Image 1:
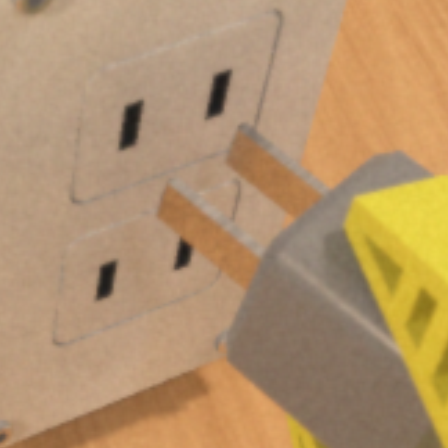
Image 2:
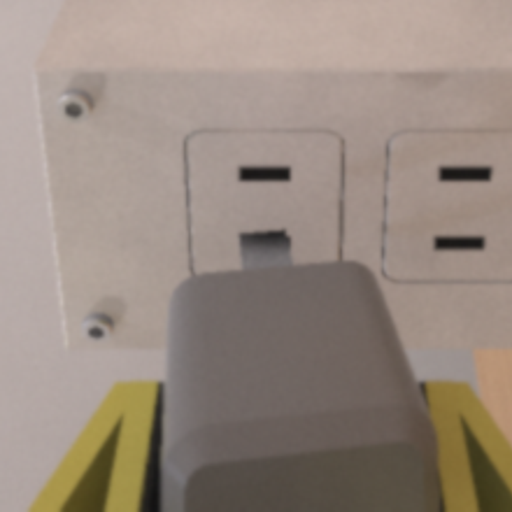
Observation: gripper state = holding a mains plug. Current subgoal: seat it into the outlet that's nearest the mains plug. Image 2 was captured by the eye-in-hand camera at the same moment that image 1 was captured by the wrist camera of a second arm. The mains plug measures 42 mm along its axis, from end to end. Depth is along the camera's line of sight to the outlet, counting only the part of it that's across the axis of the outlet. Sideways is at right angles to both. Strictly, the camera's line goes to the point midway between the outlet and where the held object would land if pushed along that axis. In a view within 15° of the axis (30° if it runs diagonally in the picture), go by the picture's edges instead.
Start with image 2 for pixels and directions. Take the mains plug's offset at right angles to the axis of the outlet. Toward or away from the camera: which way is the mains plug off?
Away from the camera

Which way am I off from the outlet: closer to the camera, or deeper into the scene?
Deeper into the scene.

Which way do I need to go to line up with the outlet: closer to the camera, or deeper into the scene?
Closer to the camera.

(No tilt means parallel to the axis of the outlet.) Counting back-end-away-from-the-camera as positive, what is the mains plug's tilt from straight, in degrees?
-18 degrees

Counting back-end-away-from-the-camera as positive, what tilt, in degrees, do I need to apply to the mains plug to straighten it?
18 degrees

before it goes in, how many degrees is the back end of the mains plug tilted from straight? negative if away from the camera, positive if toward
+18°

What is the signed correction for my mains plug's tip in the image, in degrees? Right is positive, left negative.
6°

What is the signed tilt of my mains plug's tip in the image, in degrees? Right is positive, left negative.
-6°

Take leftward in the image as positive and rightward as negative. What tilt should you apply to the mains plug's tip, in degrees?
-6°
